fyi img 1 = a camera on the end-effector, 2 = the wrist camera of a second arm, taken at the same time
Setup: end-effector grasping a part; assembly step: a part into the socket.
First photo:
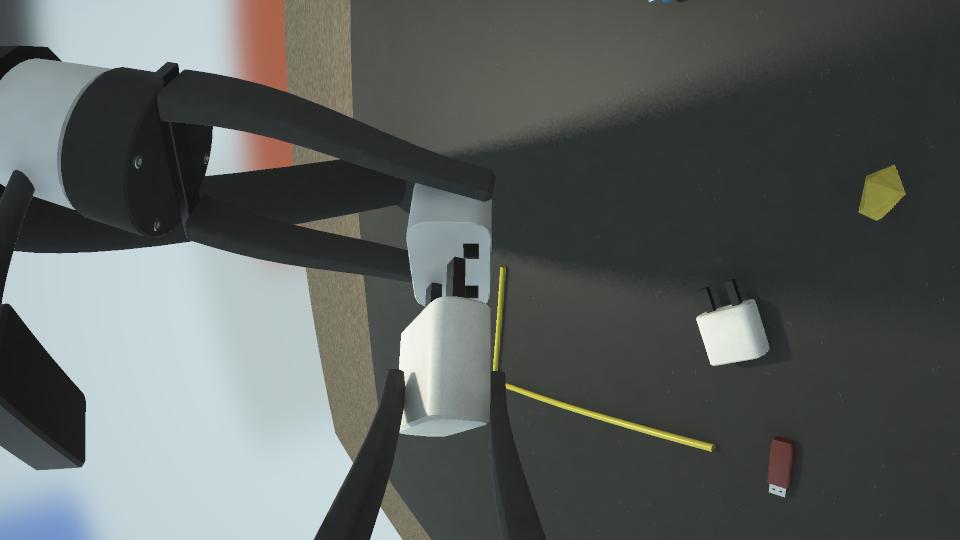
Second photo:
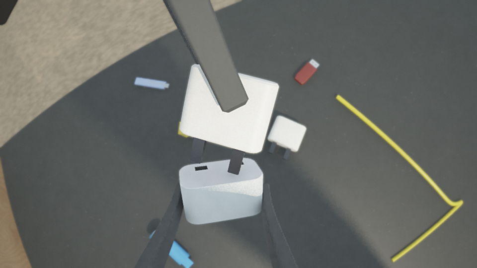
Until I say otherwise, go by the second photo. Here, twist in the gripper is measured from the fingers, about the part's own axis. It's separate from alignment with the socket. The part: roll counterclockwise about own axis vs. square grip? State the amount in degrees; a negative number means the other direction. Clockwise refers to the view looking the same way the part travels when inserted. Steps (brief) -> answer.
Across its tip, its midline runs from (190, 160) to (238, 174)
Square in the fingers, that would run from (189, 164) to (238, 169)
So it's rolled about 23° clockwise
=> -23
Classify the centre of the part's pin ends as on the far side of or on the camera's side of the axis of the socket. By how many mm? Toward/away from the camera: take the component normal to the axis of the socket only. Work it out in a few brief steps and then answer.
The second photo: tip at (214, 167), socket at (219, 165)
The first photo: tip at (444, 273), socket at (471, 272)
Let g be the gap along the axis, d the offset away from the second photo's camera, and s the offset to the right in the second photo
s ≈ -3.0 mm
In the second photo it looks -0.6 mm out along the axis: 0.89 g + 0.46 d + 0.01 s = -0.6
In the first photo it looks -9.1 mm across the axis (right is positive): 0.99 d - 0.1 s = -9.1
Solving: g = 4.3 mm, d = -9.5 mm
=> Camera's side, 9.5 mm
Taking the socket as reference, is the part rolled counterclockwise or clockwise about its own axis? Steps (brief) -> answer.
Across its tip, its midline runs from (190, 160) to (238, 174)
Matched to the socket, that would run from (189, 164) to (238, 169)
So it's rolled about 23° clockwise
=> Clockwise
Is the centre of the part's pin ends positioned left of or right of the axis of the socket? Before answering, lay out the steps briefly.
Tip at (214, 167), socket at (219, 165)
Gap along the axis ≈ 4.3 mm
Pushed straight in, it lands at (214, 173)
Its miss has a component of 5.1 px left
Scale that way ≈ 1.72 px/mm
Offset = 5.1 / 1.72 = 3.0 mm
=> Left
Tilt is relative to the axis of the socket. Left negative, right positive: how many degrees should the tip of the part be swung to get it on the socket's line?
15°
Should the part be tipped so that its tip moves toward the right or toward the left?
Its tip should move toward the right.
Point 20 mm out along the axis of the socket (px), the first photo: (470, 318)
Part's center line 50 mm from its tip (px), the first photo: (439, 420)
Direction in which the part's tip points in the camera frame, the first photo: [0.01, -0.90, 0.43]
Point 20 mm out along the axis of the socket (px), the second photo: (217, 134)
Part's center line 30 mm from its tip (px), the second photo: (225, 115)
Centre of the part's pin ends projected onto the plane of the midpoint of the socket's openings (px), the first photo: (445, 264)
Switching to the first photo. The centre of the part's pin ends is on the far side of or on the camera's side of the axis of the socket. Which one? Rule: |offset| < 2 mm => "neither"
Camera's side
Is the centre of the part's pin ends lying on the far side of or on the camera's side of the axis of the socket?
Camera's side
